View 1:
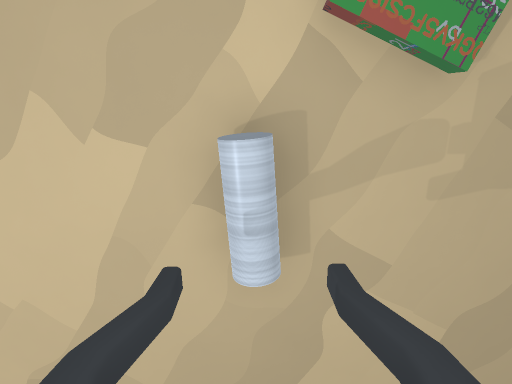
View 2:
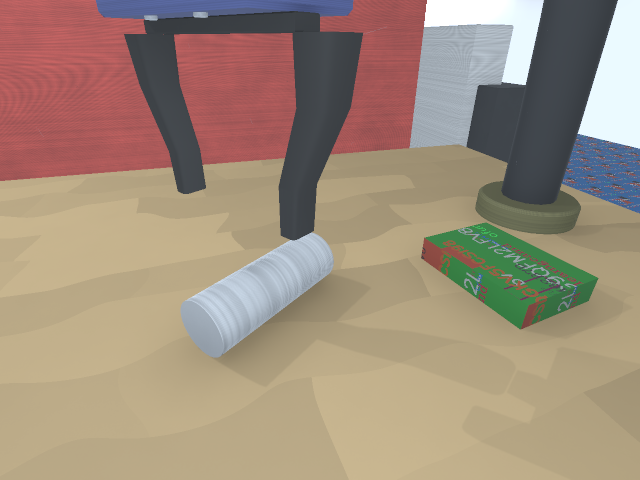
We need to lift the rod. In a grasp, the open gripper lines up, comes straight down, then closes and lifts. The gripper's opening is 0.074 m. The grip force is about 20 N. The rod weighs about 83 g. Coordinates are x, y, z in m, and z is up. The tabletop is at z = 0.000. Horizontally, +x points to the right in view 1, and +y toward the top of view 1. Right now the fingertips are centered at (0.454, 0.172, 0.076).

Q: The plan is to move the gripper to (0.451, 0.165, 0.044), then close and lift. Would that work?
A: No
